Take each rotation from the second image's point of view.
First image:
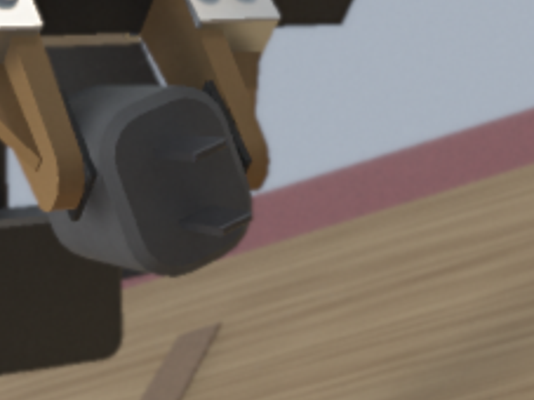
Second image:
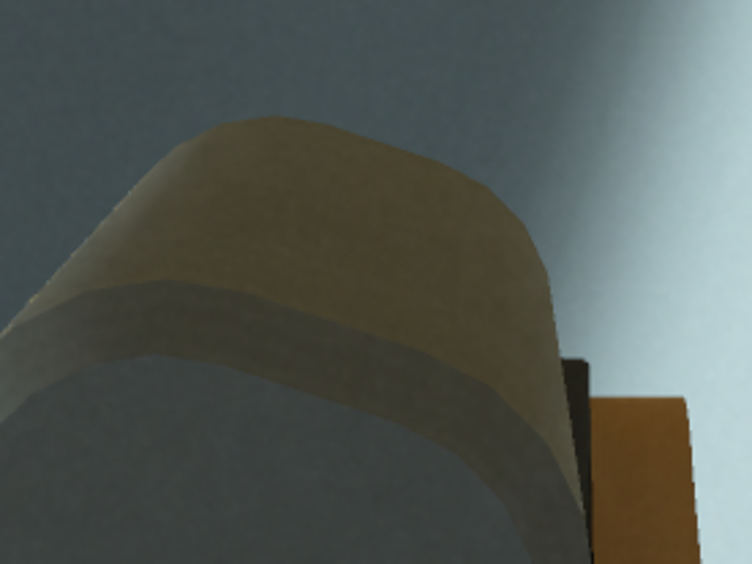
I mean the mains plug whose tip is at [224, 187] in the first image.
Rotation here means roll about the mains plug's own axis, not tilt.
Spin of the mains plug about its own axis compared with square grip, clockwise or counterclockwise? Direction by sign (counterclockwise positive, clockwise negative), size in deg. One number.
-18.9
